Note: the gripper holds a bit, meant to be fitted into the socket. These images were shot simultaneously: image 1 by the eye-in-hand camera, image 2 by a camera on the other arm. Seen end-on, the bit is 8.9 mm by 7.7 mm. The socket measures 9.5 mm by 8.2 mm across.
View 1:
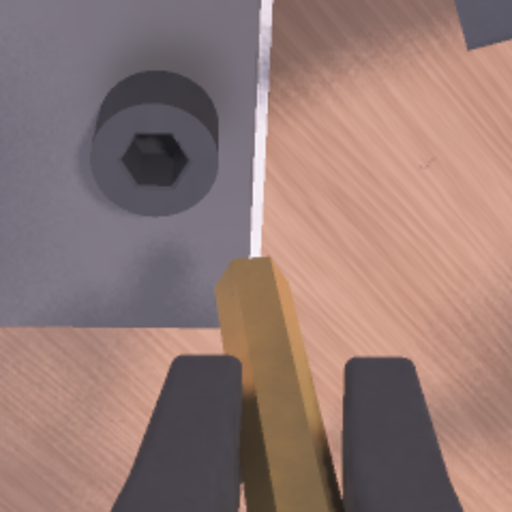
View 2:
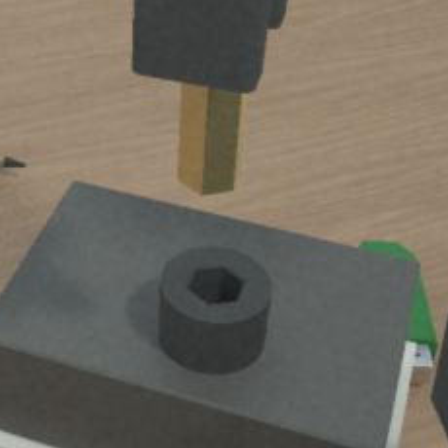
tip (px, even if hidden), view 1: (251, 282)
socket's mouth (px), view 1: (154, 161)
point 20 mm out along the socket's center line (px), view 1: (147, 234)
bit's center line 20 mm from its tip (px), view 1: (271, 387)
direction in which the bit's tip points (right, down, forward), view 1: [-0.16, -0.47, 0.87]
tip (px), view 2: (208, 177)
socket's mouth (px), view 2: (216, 283)
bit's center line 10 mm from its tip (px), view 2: (212, 120)
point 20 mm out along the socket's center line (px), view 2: (226, 185)
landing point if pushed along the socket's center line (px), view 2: (194, 337)
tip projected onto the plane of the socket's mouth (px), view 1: (246, 163)
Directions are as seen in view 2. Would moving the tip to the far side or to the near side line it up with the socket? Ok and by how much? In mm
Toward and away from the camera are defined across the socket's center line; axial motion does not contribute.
12.6 mm to the far side
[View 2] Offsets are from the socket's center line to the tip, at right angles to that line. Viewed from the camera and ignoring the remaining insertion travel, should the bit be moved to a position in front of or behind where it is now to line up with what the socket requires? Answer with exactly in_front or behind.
behind
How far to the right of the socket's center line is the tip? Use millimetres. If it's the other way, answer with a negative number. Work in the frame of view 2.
-2.6
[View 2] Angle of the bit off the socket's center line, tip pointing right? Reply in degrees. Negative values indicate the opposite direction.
1
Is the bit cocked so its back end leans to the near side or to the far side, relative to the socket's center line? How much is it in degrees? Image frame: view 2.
5° to the near side
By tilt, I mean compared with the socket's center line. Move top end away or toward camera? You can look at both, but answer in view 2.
away
